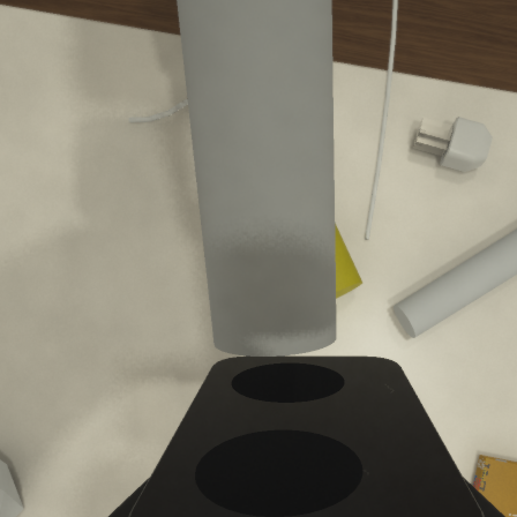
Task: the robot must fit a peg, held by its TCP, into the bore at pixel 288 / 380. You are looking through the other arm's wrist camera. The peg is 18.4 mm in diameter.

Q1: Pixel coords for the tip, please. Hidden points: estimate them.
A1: (275, 339)
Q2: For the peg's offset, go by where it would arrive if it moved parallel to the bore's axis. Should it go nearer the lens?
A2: No
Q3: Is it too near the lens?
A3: Yes
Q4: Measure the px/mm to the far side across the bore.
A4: 1.9
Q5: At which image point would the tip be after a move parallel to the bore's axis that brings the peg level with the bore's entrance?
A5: (277, 409)
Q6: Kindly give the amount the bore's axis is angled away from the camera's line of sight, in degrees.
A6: 70 deg
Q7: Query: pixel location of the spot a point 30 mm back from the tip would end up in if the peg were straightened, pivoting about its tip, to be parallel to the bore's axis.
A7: (270, 111)
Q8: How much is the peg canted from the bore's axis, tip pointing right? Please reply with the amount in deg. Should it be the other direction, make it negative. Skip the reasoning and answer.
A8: 2
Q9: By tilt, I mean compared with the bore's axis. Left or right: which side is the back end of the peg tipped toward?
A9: Left
